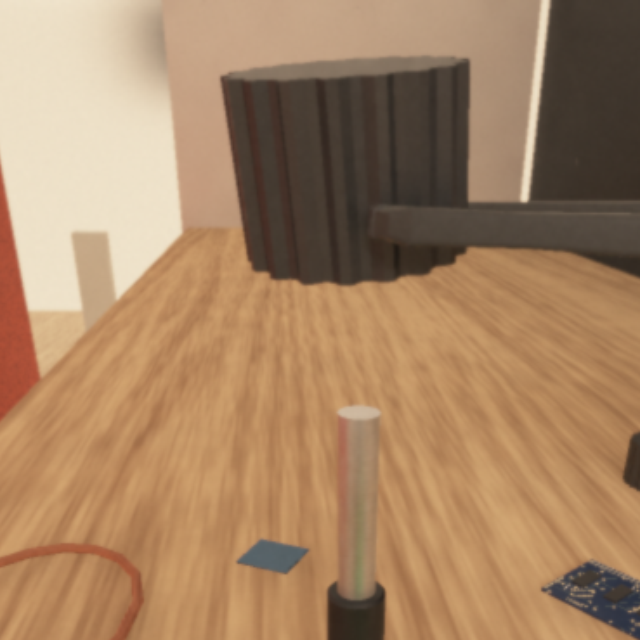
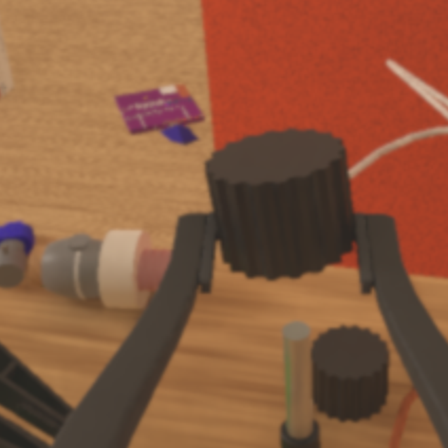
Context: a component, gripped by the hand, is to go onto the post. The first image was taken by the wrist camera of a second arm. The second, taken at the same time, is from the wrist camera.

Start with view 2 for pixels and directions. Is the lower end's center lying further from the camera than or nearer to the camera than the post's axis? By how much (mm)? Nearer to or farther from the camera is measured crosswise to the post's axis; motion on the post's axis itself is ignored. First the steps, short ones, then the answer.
View 2: lower end at [289, 245], post at [296, 330]
View 1: lower end at [357, 251], post at [359, 412]
Let g be the gap along the axis, d the offset away from view 2's camera, and s the offset to the right in view 2
s ≈ -0.9 mm
In view 2 it looks 19.6 mm out along the axis: 0.76 g + 0.65 d = 19.6
In view 1 it looks -0.6 mm across the axis (right is positive): -0.94 d - 0.35 s = -0.6
Solving: g = 25.0 mm, d = 1.0 mm
Final answer: 1.0 mm further
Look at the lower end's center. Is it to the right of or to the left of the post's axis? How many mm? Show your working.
Lower end at [289, 245], post at [296, 330]
Gap along the axis ≈ 25.0 mm
Pushed straight on, it lands at [292, 328]
Its miss has a component of 3.7 px to the left
Scale that way ≈ 4.04 px/mm
Offset = 3.7 / 4.04 = 0.9 mm
Final answer: 0.9 mm left
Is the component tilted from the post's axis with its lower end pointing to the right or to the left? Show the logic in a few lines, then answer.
Lower end at [289, 245]
20 mm back along its center line: [276, 166]
If it were straight, that would be at [286, 171]
The difference has a component of 9.6 px to the left
At about 4.5 px/mm, that's 9.6 / 4.5 = 2.1 mm
Its rear end leans asin(2.1 / 20) = 6° that way, so its lower end points to the right
Final answer: right
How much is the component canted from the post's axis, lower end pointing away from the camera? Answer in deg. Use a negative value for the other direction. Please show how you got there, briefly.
If it were straight, the component would be seen about 55° from end-on
It's seen about 62° from end-on
Its rear end leans 62 - 55 = 7° further from the camera, so its lower end points nearer to the camera
Final answer: -7
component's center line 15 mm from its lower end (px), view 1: [349, 136]
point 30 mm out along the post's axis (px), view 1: [362, 213]
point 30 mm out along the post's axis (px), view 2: [292, 229]
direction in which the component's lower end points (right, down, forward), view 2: [0.14, 0.91, 0.40]
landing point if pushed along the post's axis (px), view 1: [355, 414]
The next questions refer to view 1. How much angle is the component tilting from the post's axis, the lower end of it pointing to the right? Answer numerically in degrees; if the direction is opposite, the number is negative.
5
